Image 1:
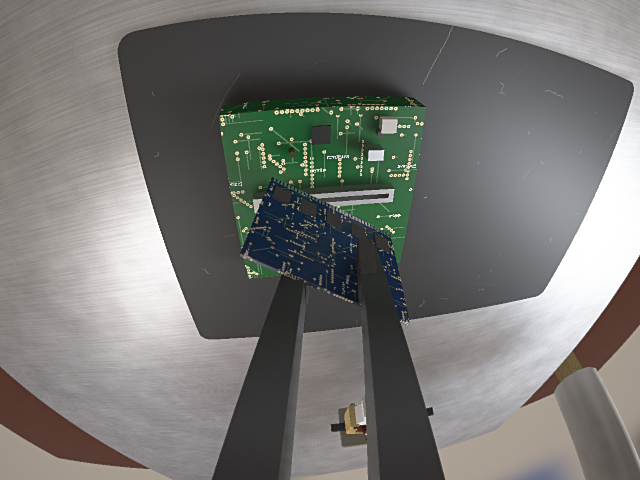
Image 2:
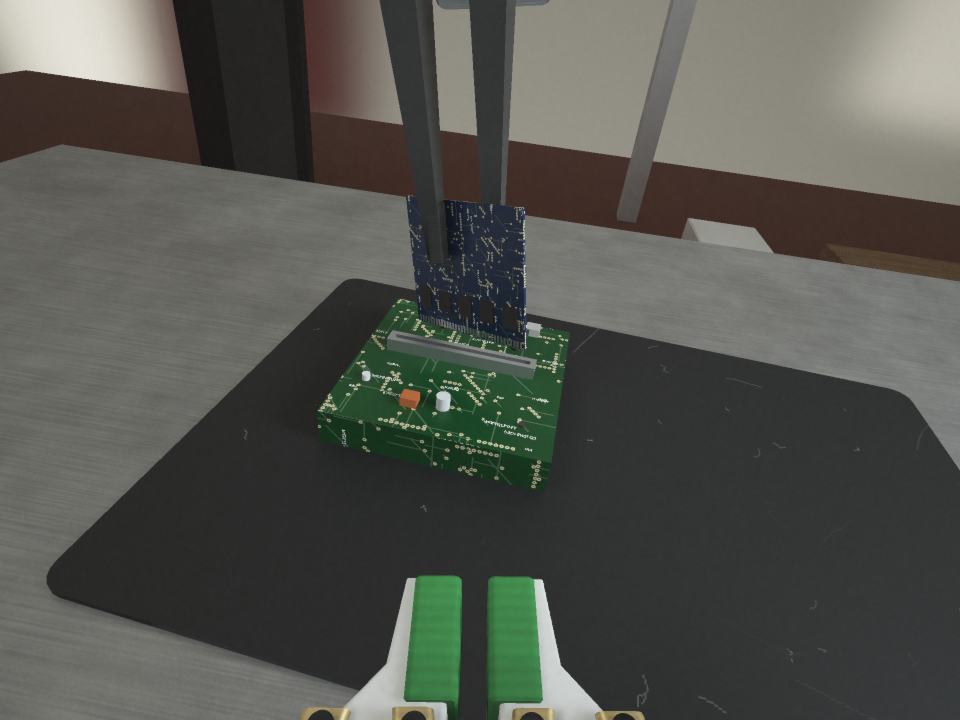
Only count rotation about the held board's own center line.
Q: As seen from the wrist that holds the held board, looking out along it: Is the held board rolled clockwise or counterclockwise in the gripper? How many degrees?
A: clockwise, 28.0°
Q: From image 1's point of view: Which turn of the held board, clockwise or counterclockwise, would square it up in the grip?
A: counterclockwise
